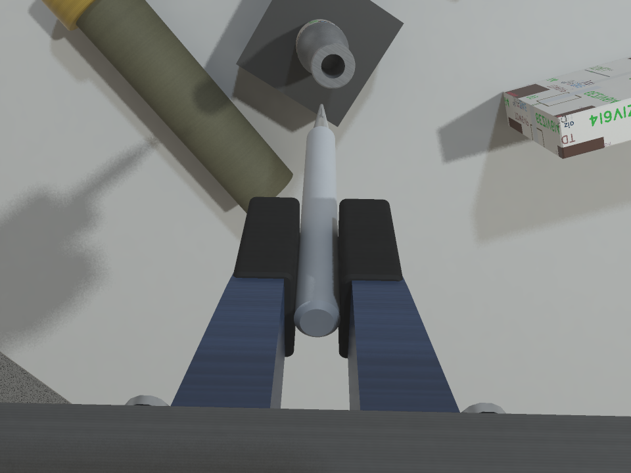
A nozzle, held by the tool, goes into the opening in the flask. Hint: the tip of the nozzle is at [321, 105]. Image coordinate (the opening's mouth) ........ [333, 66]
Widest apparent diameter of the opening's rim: 24 px
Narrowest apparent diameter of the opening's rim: 24 px
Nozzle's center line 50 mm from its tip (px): [320, 178]
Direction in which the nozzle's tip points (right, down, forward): [0.01, -0.51, 0.86]

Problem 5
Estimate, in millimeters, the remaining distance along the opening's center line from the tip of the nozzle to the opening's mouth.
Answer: Hard to tell when looking along the axis: probably 0 to 19 mm. A look from the side would settle it.
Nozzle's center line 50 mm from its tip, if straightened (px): [333, 143]
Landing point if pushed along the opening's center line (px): [320, 101]

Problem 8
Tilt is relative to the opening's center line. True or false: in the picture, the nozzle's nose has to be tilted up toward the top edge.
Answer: False

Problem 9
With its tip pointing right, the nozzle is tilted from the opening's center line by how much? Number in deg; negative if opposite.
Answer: 3

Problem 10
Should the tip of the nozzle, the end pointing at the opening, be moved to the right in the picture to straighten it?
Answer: No

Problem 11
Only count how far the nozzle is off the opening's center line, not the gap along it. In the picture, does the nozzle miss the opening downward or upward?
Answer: It misses downward in the picture.

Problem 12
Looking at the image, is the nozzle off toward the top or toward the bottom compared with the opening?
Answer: It's off toward the bottom of the image.
